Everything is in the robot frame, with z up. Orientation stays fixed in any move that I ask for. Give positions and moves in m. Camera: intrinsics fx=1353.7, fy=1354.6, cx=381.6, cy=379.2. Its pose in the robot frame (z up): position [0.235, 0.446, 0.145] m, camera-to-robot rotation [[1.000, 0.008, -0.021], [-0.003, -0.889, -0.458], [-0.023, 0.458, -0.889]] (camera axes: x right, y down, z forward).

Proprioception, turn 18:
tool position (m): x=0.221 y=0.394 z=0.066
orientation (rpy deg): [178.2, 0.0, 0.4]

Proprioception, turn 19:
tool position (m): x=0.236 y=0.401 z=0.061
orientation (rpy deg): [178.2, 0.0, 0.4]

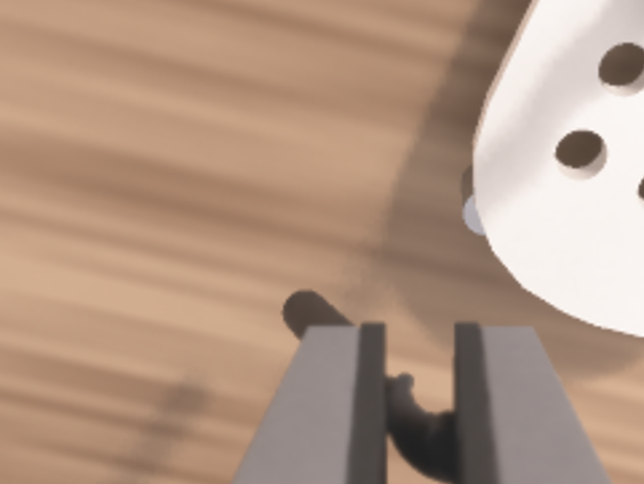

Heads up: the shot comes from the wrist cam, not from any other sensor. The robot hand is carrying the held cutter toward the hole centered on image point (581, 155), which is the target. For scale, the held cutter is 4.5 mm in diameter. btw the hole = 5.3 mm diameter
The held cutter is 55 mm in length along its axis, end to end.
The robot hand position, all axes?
x=0.236 y=0.401 z=0.061

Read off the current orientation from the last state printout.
[178.2, 0.0, 0.4]
